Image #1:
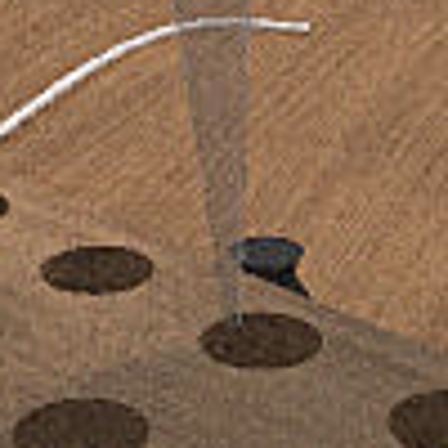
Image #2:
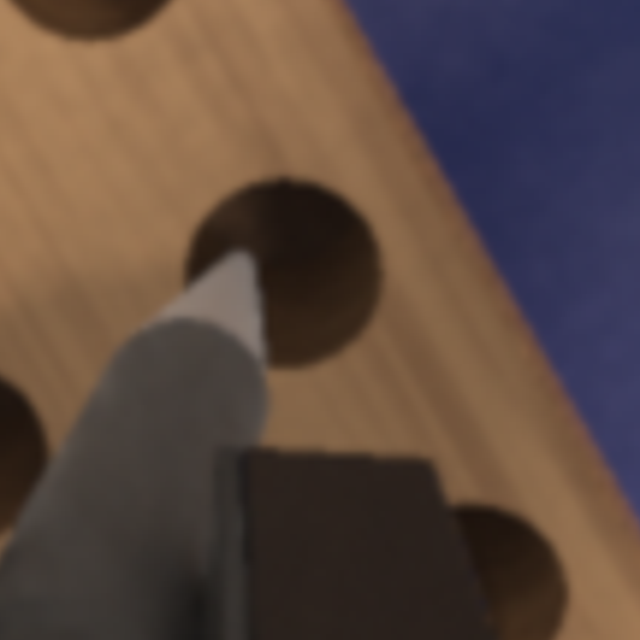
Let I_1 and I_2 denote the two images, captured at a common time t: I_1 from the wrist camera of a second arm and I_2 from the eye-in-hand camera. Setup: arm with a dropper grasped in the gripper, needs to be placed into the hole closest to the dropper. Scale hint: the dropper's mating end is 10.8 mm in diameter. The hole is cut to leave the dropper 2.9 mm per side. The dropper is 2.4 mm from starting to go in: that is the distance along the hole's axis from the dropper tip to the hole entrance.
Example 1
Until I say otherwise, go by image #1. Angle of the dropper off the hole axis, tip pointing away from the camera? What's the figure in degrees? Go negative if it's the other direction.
1
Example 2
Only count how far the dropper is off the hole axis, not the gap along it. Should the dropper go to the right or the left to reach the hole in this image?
The right
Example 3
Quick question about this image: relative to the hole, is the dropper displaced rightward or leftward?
It's displaced leftward.
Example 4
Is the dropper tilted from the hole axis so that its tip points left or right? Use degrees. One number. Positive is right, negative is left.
3
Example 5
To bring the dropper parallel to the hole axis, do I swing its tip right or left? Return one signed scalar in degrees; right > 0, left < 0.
-3
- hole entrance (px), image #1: (261, 340)
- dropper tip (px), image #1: (232, 323)
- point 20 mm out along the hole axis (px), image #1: (262, 203)
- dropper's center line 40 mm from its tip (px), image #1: (214, 36)
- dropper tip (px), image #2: (239, 264)
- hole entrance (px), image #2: (283, 274)
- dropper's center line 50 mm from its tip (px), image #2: (188, 390)
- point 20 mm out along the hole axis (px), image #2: (284, 319)
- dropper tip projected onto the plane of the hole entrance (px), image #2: (240, 259)
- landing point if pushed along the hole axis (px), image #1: (232, 339)
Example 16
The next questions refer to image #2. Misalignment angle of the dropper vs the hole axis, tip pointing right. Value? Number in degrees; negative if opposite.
3
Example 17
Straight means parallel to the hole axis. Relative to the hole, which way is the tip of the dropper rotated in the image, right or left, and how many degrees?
Right, 3 degrees
